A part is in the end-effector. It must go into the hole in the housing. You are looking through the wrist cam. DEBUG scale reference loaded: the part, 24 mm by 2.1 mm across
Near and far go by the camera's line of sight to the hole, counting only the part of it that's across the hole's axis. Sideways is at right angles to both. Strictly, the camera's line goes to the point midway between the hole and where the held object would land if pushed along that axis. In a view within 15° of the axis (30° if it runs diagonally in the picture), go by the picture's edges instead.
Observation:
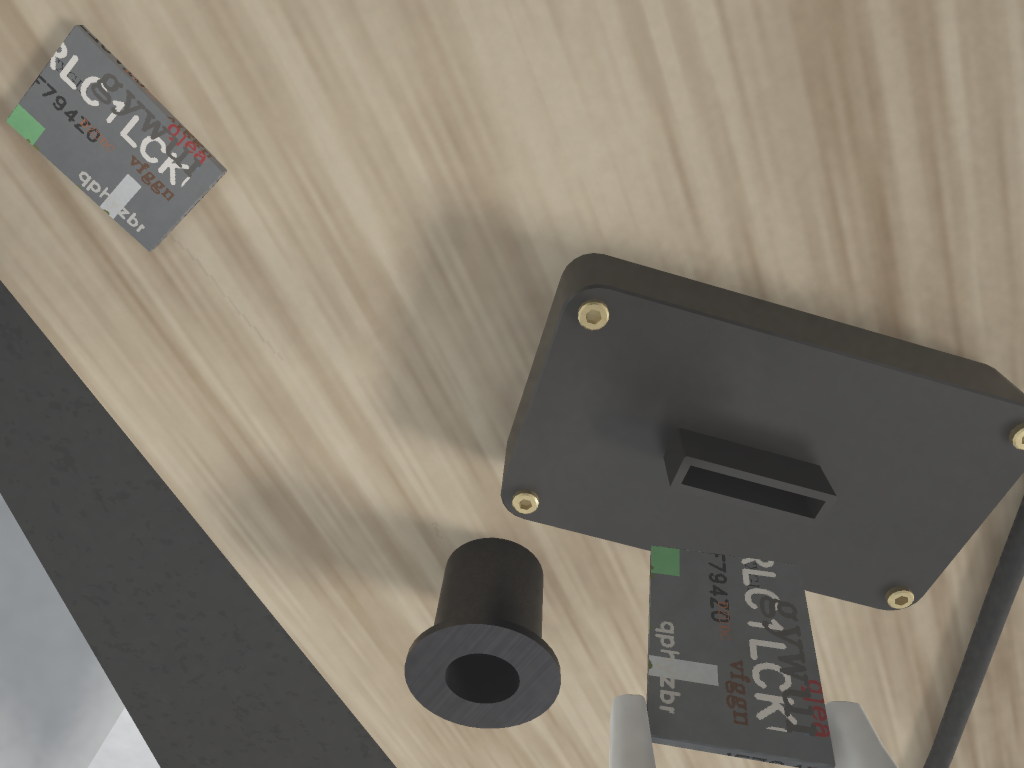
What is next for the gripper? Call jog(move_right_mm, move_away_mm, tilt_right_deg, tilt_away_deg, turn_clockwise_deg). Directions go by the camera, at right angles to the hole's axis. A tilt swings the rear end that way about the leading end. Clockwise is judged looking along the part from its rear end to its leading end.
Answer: jog(8.4, 0.4, 10, -7, 15)

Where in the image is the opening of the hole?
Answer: (753, 492)

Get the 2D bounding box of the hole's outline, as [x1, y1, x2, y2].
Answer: [681, 465, 825, 519]

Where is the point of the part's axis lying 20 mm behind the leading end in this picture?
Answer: (731, 669)

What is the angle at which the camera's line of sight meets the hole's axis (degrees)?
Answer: 40

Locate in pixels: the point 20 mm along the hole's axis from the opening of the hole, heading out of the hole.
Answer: (784, 571)

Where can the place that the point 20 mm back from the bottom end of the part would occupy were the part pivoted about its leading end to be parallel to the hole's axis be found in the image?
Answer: (752, 656)

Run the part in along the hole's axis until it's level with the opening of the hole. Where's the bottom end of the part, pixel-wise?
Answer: (707, 503)
